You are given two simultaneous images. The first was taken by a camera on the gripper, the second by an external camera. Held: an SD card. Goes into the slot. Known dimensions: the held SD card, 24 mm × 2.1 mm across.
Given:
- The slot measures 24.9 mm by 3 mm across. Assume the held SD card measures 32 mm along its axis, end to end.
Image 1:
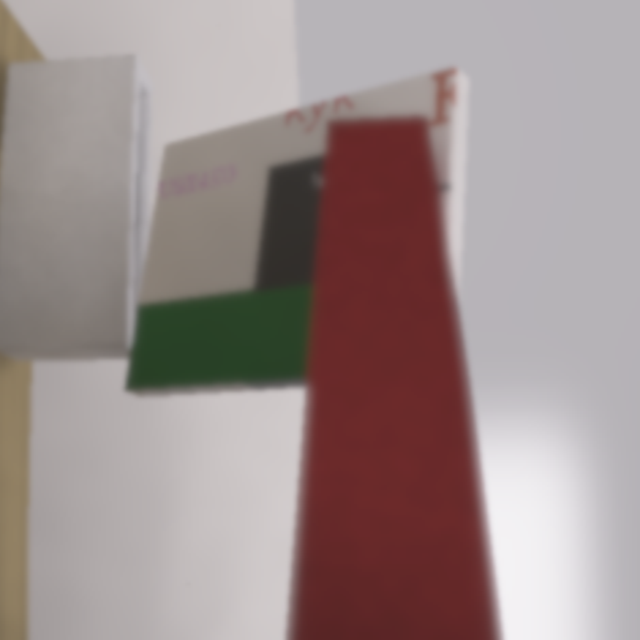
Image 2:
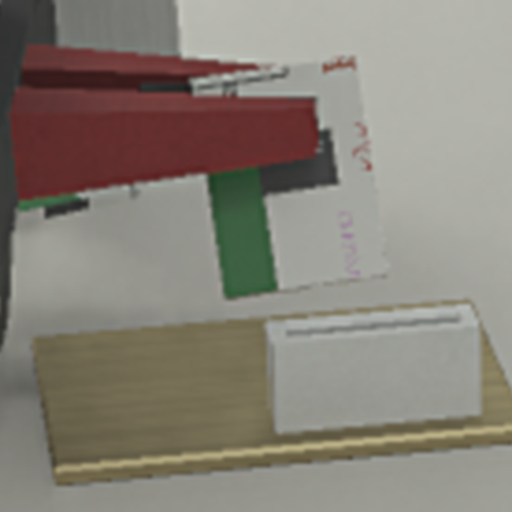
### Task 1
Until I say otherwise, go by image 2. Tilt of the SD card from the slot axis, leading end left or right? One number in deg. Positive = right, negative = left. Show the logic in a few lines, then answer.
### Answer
Leading end at (306, 288)
30 mm back along its center line: (275, 82)
If it were straight, that would be at (295, 85)
The difference has a component of 21.0 px left
At about 7.02 px/mm, that's 21.0 / 7.02 = 3.0 mm
Its rear end leans asin(3.0 / 30) = 6° that way, so its leading end points right
Answer: 6
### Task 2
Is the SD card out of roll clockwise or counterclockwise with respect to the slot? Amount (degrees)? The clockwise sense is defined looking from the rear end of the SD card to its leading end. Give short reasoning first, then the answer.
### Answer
Across its leading end, its midline runs from (224, 300) to (388, 275)
Matched to the slot, that would run from (224, 298) to (388, 278)
So it's rolled about 8° clockwise
Answer: Clockwise, 8°
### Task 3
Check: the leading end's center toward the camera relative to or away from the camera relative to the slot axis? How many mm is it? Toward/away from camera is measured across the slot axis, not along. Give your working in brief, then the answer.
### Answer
Image 2: leading end at (306, 288), slot at (372, 323)
Image 1: leading end at (151, 266), slot at (140, 205)
Let g be the gap along the axis, d the offset away from image 2's camera, and s the offset to the right in image 2
s ≈ -9.2 mm
In image 2 it looks 5.4 mm out along the axis: 0.92 g + 0.38 d = 5.4
In image 1 it looks 0.7 mm out along the axis: 0.97 g - 0.21 d + 0.09 s = 0.7
Solving: g = 3.1 mm, d = 6.8 mm
Answer: Away, 6.8 mm
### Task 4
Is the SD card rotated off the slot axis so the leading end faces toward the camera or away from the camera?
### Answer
Toward
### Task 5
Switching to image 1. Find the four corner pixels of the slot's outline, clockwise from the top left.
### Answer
(141, 86), (147, 97), (141, 329), (134, 324)
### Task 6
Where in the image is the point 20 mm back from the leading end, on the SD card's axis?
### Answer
(326, 236)
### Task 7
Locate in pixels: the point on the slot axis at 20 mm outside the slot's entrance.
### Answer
(339, 197)
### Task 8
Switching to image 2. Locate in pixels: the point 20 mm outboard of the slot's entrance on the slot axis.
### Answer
(366, 190)
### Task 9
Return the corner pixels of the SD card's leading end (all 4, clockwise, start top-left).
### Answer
(224, 299), (387, 274), (388, 277), (225, 301)
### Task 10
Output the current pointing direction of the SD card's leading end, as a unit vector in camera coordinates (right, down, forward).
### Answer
[0.15, 0.99, 0.02]
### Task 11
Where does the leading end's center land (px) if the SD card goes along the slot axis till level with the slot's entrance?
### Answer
(307, 307)
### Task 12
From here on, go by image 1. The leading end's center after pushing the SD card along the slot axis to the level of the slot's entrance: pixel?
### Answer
(119, 267)
